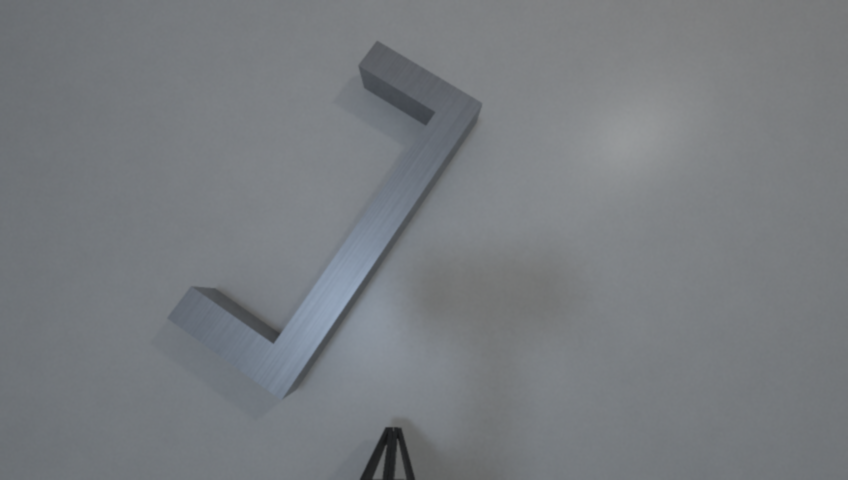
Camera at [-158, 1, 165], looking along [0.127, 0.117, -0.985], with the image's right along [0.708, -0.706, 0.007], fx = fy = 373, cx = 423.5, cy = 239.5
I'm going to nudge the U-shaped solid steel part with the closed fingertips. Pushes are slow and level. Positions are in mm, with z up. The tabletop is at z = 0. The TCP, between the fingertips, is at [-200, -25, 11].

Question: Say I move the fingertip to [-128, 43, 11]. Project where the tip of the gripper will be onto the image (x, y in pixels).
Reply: [402, 186]

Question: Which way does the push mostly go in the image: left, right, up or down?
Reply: up

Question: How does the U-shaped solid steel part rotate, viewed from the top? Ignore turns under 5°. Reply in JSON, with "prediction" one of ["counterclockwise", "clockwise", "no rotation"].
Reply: {"prediction": "counterclockwise"}

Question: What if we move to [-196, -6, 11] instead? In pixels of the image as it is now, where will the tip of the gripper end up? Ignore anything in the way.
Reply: [365, 386]

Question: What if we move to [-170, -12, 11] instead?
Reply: [423, 349]
